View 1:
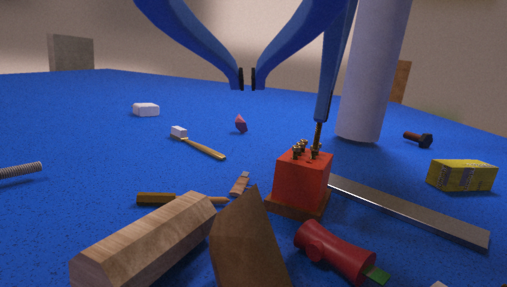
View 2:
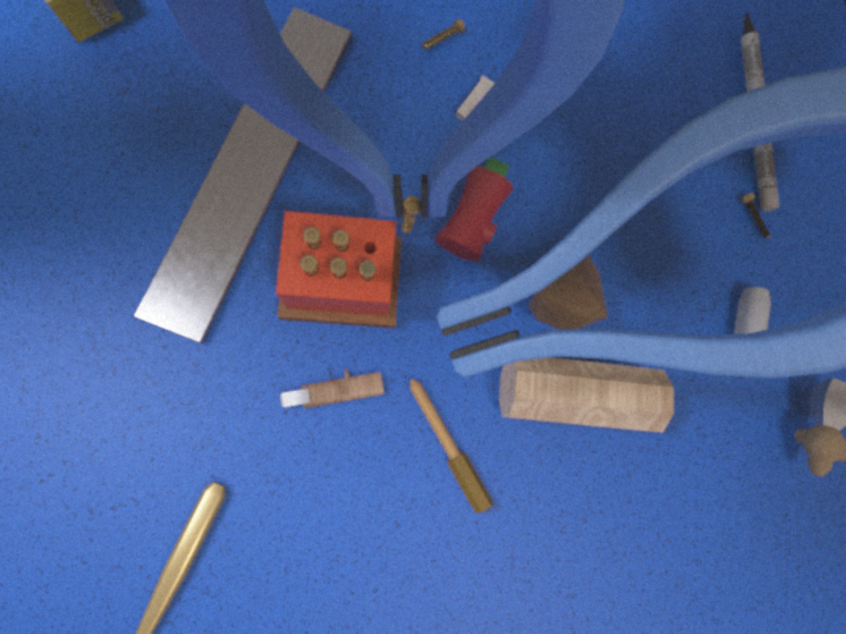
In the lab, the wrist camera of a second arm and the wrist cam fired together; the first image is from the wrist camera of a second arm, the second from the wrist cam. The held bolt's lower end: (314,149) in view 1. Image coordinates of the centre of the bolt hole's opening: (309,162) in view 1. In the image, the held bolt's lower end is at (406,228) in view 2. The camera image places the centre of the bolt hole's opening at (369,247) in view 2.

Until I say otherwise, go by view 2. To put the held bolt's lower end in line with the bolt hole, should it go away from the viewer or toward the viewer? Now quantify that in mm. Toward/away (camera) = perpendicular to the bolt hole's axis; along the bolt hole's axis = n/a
5 mm toward

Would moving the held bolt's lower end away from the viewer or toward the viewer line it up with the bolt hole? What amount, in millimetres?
5 mm toward
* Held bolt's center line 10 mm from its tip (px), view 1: (317,134)
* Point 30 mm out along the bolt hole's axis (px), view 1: (316,120)
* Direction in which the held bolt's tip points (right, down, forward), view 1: [-0.11, 0.95, 0.28]
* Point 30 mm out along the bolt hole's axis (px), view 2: (370,220)
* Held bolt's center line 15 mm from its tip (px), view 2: (410,213)
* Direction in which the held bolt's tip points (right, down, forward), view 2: [-0.10, 0.17, 0.98]
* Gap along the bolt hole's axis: 14 mm
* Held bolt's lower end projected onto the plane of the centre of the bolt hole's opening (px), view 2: (404,239)
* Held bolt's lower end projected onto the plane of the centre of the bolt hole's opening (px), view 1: (311,169)
